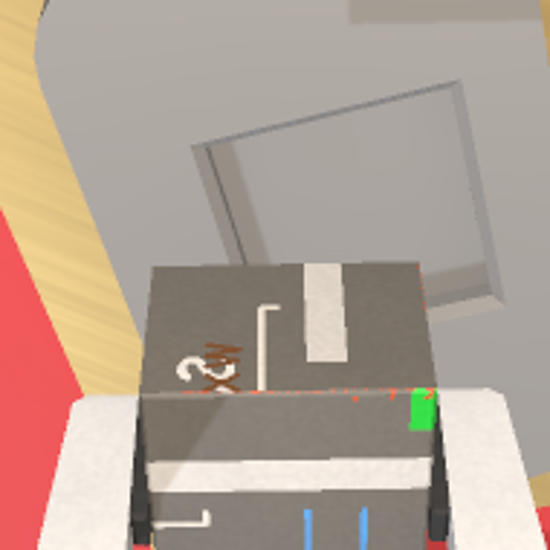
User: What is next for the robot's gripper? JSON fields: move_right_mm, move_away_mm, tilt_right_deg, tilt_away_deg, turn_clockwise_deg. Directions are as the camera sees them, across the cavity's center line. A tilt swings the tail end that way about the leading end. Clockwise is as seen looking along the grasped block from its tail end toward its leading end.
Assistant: {"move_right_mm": 7.9, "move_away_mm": 0.1, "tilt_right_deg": 0, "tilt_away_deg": 0, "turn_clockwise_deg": -14}
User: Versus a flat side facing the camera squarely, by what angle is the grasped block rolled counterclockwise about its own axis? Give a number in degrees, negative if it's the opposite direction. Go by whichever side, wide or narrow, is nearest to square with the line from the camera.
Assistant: 0
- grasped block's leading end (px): [287, 369]
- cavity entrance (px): [354, 229]
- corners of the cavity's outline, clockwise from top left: [205, 153], [451, 92], [493, 300], [269, 349]
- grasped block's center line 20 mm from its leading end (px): [289, 502]
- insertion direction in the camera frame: [0.00, -0.65, 0.76]
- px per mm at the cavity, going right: 8.8
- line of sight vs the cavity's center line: 31°
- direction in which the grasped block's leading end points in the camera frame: [0.00, -0.65, 0.76]
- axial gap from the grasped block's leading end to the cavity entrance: 26 mm
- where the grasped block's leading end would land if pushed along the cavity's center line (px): [285, 233]
